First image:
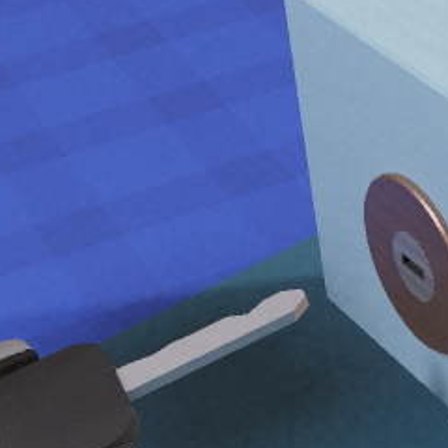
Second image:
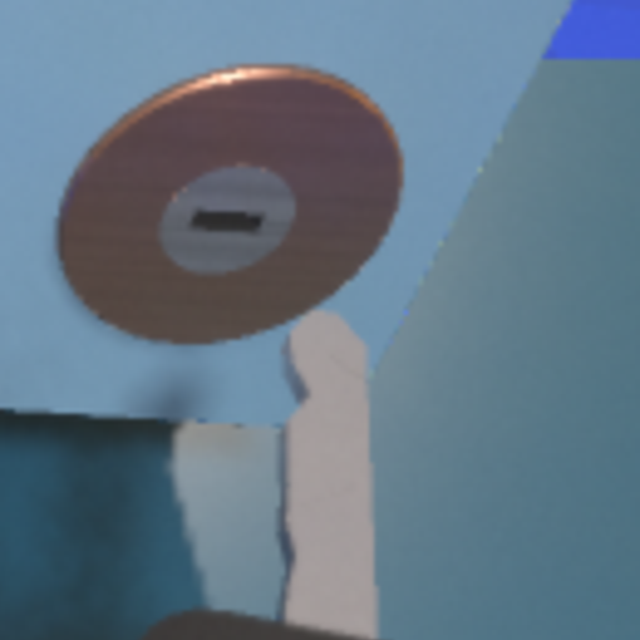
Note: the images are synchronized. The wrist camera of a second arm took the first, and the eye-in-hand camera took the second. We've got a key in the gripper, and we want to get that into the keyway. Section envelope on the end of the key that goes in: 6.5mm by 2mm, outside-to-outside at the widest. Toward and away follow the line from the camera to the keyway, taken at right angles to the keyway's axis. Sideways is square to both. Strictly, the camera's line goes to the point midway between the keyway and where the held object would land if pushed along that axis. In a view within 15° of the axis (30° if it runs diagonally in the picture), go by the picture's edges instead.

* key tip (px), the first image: x=305, y=296
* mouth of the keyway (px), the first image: x=413, y=266
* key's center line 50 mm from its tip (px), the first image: x=10, y=439
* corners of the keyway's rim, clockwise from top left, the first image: x=401, y=252, x=423, y=270, x=424, y=281, x=403, y=263
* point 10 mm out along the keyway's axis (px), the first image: x=361, y=289
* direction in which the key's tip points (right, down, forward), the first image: [0.88, -0.44, 0.16]
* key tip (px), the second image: x=319, y=318
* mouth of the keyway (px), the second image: x=226, y=221
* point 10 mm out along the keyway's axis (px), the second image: x=250, y=282
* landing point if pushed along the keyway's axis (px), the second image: x=260, y=183
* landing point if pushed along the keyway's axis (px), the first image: x=416, y=249
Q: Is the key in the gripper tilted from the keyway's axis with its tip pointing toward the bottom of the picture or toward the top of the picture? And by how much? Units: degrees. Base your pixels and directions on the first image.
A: up, 3°
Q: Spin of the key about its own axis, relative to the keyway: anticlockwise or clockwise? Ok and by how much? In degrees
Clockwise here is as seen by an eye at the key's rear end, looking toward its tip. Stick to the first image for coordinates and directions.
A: anticlockwise, 1°
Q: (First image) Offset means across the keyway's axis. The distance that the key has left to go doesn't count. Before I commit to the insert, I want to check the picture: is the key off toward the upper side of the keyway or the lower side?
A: It's off toward the upper side in the picture.
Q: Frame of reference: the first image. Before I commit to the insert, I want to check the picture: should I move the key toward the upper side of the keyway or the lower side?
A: Move it toward the lower side in the picture.
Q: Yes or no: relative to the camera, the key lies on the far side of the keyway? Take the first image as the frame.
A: No
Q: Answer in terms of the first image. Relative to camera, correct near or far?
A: Far
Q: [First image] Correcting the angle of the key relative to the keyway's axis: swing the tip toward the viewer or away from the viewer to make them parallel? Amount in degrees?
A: away, 15°
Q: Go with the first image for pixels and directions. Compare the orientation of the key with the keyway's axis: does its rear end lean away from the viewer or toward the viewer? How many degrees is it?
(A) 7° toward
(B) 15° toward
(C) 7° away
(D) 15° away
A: D
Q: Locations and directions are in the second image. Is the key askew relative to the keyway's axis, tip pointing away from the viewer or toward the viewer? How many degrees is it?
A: toward, 4°
